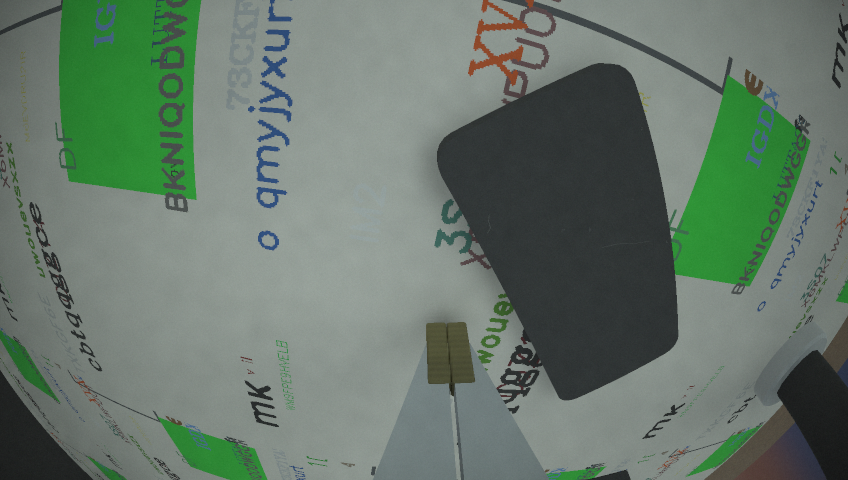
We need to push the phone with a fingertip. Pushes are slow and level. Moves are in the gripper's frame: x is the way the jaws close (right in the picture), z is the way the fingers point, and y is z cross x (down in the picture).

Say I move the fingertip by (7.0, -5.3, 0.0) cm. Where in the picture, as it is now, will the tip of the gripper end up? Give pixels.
(632, 211)

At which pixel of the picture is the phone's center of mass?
(594, 272)

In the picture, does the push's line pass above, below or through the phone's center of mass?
Above it

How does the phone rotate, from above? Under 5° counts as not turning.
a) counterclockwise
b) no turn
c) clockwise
c

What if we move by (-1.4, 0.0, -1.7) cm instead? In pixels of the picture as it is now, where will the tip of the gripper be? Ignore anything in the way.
(412, 360)
